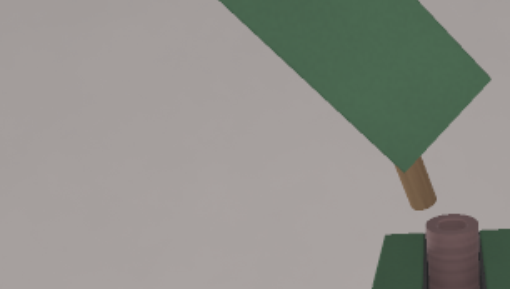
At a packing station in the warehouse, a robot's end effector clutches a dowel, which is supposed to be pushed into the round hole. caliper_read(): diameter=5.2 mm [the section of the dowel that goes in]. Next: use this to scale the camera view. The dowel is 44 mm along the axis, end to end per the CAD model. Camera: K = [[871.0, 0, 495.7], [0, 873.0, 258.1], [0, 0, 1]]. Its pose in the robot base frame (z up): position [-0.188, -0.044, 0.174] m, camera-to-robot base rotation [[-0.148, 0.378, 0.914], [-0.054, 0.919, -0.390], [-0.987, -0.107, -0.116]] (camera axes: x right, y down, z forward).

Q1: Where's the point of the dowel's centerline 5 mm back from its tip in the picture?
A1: (415, 180)

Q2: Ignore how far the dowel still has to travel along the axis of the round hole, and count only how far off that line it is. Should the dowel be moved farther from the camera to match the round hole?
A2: No

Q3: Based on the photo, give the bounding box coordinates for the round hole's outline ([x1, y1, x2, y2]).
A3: [437, 218, 466, 229]

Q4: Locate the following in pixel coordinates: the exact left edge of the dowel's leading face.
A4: (410, 204)

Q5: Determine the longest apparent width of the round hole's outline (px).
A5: 29

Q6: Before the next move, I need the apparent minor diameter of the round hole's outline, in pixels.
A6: 11

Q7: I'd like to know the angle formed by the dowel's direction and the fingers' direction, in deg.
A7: 29

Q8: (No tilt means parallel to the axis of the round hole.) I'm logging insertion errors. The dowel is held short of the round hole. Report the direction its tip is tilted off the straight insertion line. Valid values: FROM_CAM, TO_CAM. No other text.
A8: FROM_CAM

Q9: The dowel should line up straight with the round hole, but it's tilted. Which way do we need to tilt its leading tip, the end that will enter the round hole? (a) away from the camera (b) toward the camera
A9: b

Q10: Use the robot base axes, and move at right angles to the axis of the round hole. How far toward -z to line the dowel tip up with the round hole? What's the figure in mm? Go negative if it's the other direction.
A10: 5.1

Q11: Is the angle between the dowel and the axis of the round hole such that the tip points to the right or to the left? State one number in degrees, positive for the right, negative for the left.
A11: 14

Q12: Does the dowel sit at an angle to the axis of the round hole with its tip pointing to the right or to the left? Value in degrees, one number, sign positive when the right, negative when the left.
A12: 14

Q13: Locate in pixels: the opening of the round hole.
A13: (452, 224)

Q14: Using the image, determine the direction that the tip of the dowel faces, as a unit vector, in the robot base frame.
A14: [0.83, 0.40, -0.39]

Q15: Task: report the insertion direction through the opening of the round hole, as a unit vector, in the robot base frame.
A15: [0.73, 0.66, -0.16]

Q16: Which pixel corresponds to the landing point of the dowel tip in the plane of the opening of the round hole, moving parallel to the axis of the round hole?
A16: (424, 220)

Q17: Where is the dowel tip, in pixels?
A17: (423, 201)

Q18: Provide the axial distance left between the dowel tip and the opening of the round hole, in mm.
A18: 3.9

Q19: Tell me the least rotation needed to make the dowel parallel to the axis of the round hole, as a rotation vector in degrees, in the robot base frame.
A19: [11, -9, 15]

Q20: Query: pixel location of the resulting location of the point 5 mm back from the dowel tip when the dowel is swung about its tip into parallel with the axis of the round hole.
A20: (422, 176)

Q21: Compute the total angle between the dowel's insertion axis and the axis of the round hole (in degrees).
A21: 21
